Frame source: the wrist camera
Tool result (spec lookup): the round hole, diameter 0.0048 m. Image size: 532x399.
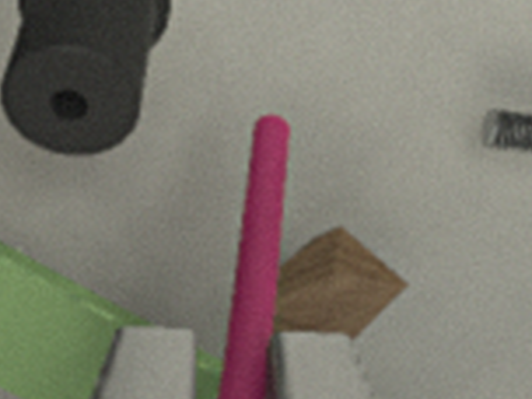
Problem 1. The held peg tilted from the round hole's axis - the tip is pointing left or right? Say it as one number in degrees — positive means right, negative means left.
3
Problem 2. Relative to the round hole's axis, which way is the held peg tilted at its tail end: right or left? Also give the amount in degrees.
left, 3°
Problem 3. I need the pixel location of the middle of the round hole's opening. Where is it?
(69, 105)
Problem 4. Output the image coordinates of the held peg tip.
(271, 128)
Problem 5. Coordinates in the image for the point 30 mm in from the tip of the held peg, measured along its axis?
(251, 315)
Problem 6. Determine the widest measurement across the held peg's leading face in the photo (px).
37 px
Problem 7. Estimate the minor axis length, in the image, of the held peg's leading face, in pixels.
28 px
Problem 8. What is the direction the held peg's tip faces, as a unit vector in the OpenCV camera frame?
[0.16, -0.62, 0.77]
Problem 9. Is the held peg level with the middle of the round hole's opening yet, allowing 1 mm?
yes
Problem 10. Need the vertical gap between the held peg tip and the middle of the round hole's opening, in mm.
0.3 mm
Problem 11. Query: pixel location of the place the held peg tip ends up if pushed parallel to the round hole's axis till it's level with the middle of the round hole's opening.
(271, 127)
